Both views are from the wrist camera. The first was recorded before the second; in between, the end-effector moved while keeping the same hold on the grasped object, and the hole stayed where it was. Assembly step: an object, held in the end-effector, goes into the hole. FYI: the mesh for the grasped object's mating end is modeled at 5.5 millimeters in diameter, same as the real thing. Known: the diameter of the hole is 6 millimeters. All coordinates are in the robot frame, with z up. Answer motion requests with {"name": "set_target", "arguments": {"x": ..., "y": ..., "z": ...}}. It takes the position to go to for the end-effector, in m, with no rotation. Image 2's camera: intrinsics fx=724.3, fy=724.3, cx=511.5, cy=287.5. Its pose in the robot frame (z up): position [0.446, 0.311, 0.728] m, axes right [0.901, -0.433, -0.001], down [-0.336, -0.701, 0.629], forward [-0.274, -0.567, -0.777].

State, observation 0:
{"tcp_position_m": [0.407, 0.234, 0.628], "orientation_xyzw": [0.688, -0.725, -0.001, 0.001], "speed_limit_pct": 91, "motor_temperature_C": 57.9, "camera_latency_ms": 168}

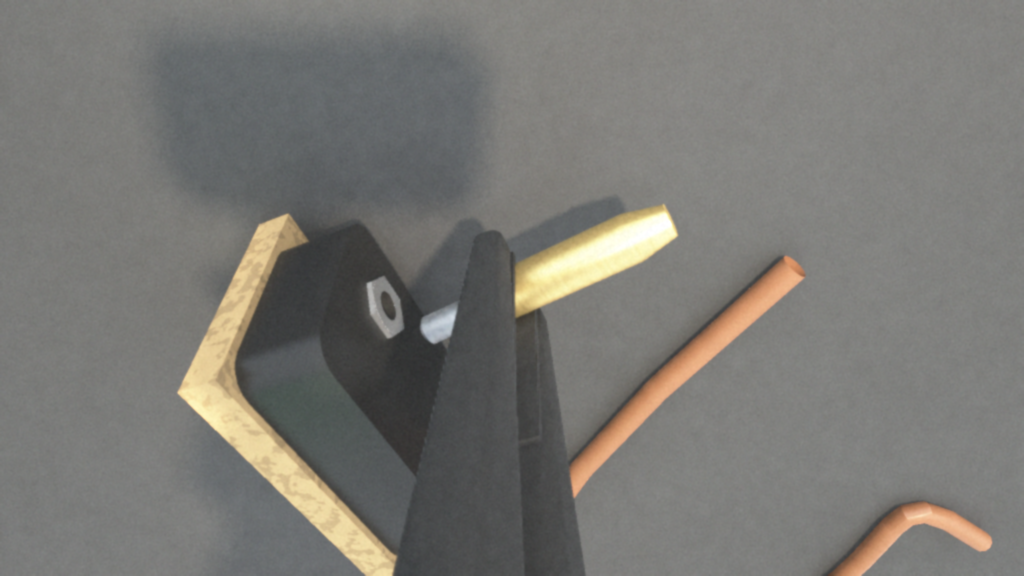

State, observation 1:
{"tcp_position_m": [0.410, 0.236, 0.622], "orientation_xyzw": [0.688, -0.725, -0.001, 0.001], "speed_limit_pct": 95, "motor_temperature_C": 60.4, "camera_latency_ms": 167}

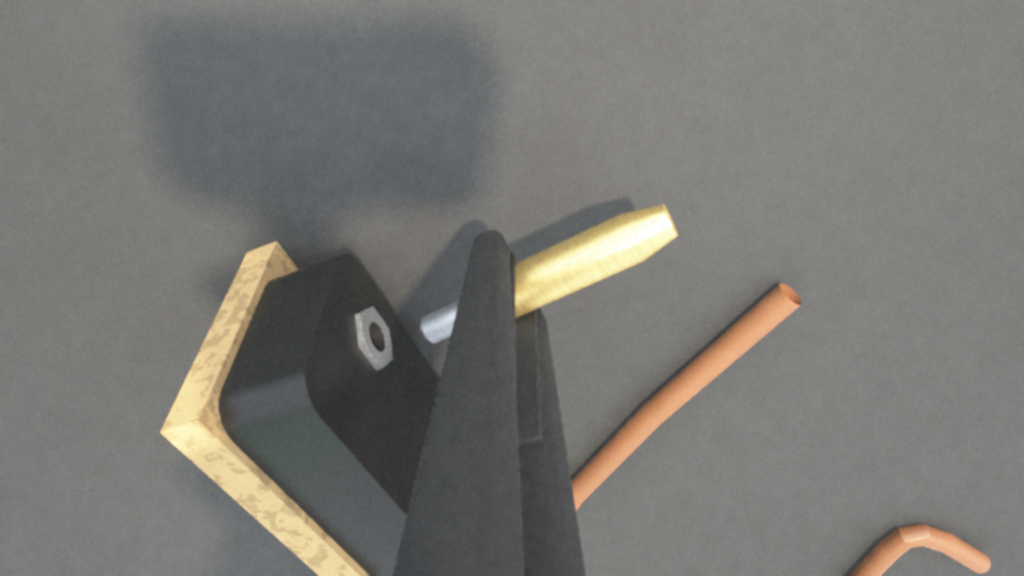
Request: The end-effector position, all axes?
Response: [0.410, 0.236, 0.622]
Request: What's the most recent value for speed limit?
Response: 95%
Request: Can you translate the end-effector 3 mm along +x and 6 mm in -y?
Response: {"name": "set_target", "arguments": {"x": 0.413, "y": 0.230, "z": 0.622}}
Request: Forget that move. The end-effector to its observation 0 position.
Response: {"name": "set_target", "arguments": {"x": 0.407, "y": 0.234, "z": 0.628}}
